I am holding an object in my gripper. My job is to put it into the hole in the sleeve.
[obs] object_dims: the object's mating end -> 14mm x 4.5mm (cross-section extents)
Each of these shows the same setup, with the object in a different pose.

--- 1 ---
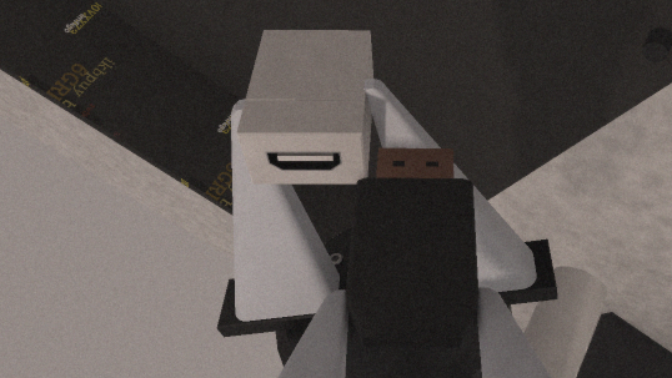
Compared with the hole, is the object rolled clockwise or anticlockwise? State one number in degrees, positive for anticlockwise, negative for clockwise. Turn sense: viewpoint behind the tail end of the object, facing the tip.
0

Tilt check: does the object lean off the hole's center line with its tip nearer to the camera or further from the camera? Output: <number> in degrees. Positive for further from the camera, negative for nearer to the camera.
-1

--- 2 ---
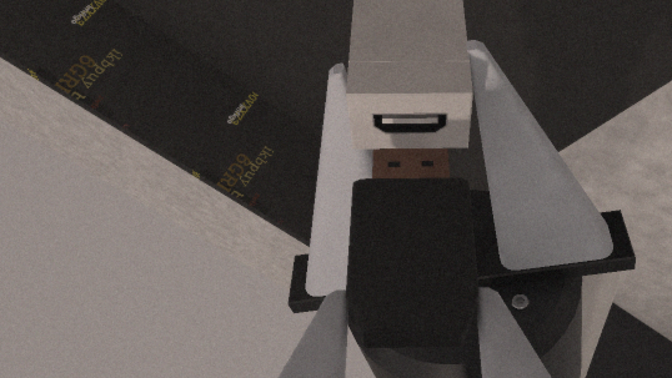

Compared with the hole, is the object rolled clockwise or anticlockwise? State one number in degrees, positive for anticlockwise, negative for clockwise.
0

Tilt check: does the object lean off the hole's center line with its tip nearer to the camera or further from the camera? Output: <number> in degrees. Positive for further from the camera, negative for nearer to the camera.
0

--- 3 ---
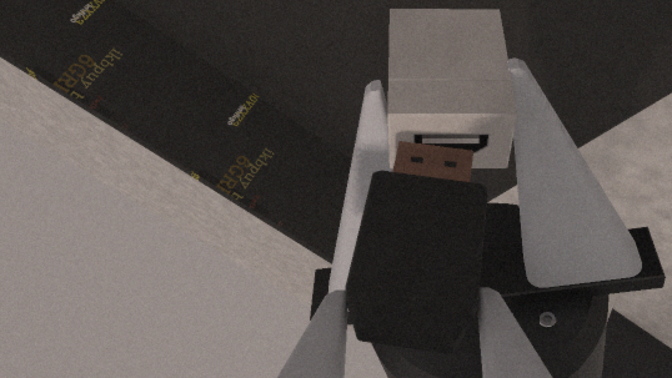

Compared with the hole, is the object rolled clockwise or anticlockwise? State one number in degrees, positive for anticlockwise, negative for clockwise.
-2

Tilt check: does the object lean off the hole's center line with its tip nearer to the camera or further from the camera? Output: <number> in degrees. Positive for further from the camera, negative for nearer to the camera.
-2

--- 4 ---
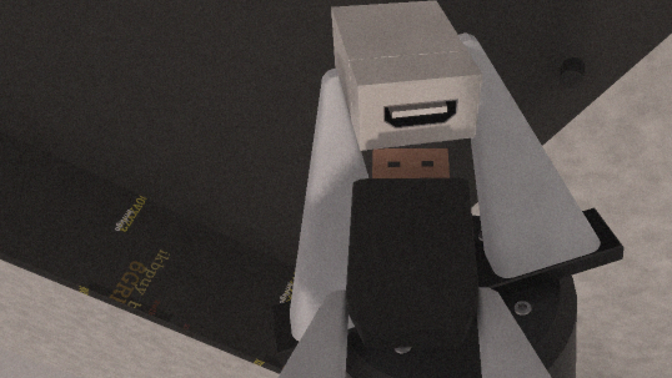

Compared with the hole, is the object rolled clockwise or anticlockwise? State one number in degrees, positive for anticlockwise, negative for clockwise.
3

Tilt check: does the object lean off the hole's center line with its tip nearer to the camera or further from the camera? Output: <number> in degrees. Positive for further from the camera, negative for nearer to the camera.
-4

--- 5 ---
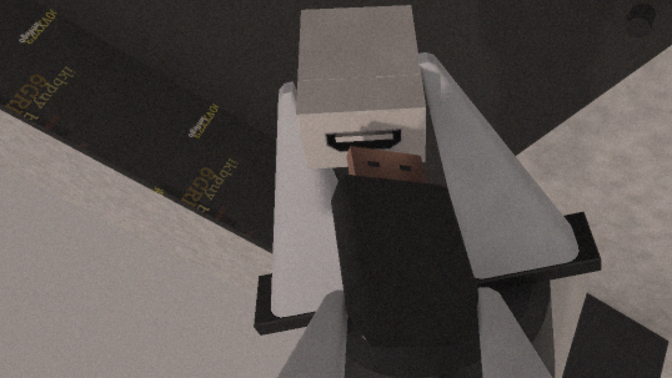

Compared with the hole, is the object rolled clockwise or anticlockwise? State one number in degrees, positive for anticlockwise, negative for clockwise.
-20

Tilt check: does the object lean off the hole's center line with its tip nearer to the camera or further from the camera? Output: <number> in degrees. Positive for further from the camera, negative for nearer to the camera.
0

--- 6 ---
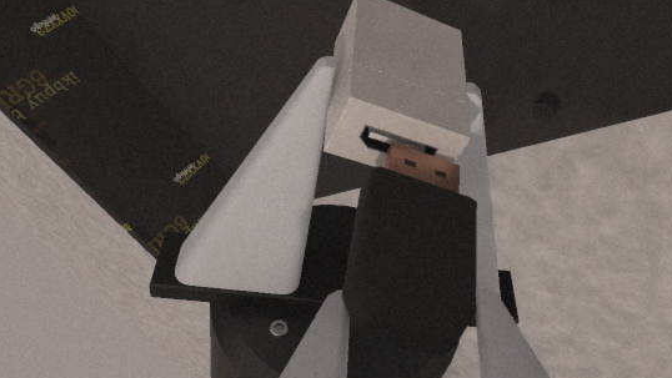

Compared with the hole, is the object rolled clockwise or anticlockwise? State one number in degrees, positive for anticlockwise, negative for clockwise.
2

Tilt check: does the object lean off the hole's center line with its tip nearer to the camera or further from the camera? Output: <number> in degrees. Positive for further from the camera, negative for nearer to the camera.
2

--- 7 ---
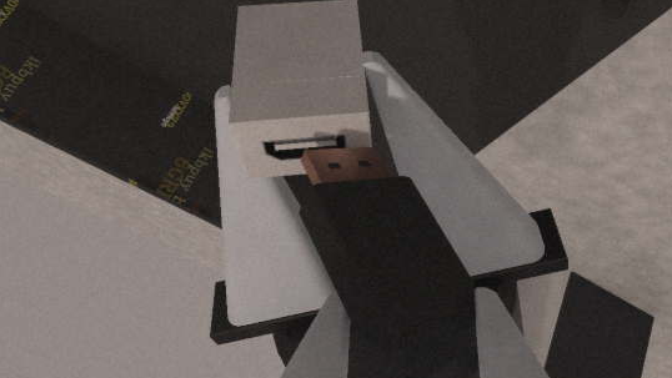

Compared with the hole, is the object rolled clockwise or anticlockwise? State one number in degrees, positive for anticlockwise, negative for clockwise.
-25

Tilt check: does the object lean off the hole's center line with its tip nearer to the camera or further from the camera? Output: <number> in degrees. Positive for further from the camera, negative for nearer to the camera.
-4

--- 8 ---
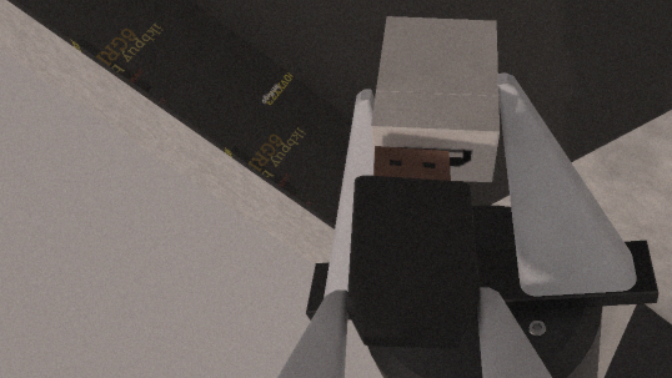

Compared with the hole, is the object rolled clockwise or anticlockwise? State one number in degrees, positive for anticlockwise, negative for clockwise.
-7

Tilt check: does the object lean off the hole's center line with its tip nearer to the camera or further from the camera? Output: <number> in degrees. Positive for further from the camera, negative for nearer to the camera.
2
